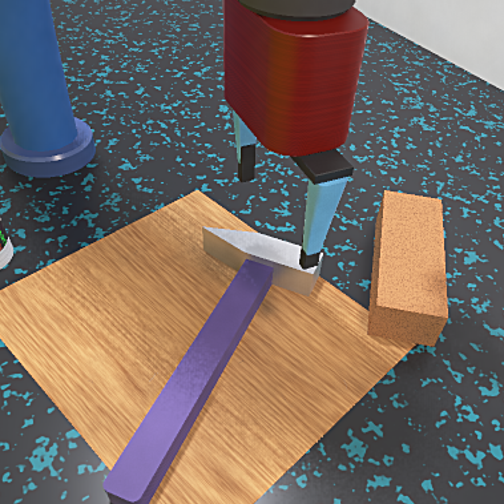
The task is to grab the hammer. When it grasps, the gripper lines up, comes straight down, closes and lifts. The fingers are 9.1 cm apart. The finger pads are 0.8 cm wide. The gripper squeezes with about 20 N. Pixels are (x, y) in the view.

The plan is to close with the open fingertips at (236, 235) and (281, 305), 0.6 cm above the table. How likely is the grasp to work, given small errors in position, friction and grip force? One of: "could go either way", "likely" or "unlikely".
could go either way
